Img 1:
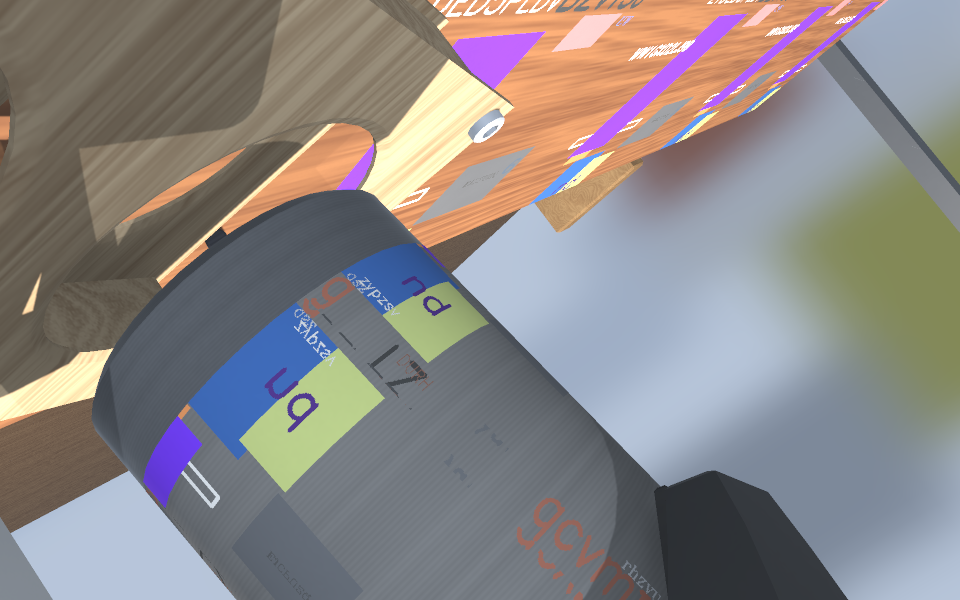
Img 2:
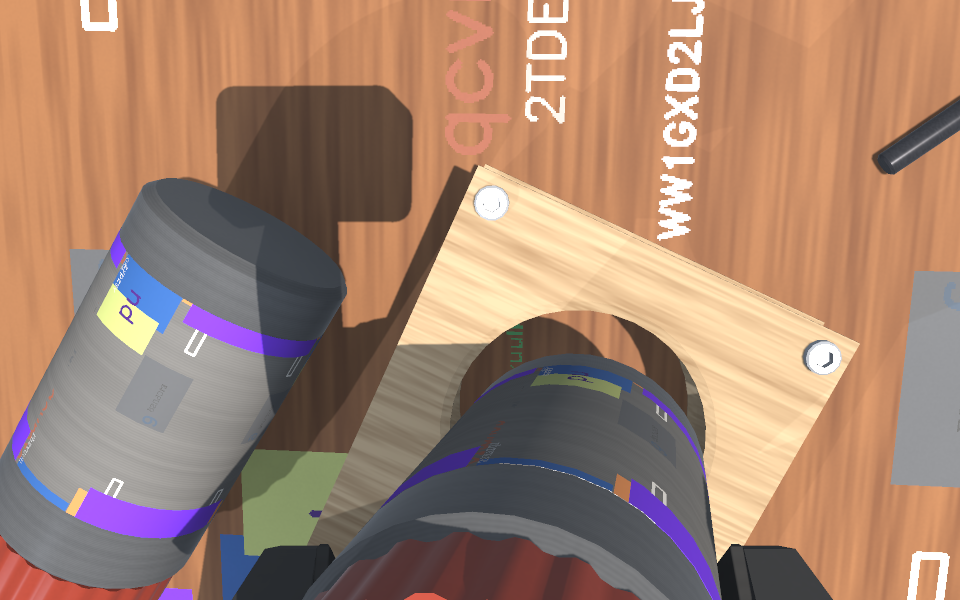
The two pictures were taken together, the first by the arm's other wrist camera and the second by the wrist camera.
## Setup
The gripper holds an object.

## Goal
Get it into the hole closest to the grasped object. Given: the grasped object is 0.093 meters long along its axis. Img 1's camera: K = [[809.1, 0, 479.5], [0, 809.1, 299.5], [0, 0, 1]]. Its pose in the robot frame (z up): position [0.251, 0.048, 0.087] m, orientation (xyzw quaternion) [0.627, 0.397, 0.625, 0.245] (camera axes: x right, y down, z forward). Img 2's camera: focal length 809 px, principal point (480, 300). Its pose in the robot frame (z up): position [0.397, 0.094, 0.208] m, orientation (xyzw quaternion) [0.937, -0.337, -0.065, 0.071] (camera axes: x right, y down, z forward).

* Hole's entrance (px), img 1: (228, 248)
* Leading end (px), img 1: (243, 308)
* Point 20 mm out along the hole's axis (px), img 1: (307, 360)
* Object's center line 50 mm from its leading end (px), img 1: (491, 582)
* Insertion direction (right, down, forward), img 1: [-0.59, -0.80, 0.10]
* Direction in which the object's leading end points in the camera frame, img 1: [-0.69, -0.70, 0.17]
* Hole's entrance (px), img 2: (576, 436)
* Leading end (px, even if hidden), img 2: (577, 472)
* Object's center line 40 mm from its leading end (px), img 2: (548, 564)
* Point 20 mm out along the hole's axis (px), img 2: (581, 473)
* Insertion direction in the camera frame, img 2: [0.07, -0.18, 0.98]
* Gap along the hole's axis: 9.3 mm
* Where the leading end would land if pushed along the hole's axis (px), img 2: (575, 455)
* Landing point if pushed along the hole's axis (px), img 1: (206, 255)
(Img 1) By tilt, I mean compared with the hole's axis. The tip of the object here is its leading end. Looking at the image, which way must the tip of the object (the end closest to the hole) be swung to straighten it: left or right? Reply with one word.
right
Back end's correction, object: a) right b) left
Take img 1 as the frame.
b
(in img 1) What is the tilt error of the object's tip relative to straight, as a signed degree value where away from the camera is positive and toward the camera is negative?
+6°
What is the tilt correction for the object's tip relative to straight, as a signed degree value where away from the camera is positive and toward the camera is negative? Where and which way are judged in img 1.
-6°
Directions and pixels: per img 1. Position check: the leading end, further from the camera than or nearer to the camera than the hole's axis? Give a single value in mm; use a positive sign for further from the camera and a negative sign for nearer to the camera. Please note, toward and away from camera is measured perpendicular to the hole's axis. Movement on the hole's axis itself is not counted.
-2.6
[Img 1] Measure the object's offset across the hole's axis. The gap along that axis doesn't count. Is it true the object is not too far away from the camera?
Yes
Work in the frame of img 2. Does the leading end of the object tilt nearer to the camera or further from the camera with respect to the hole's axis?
Further
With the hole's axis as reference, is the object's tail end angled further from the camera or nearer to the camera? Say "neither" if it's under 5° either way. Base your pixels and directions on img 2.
neither
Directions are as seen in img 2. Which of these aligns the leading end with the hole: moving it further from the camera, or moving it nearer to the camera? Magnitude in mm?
Nearer, 4.0 mm
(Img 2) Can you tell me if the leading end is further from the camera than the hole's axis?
Yes
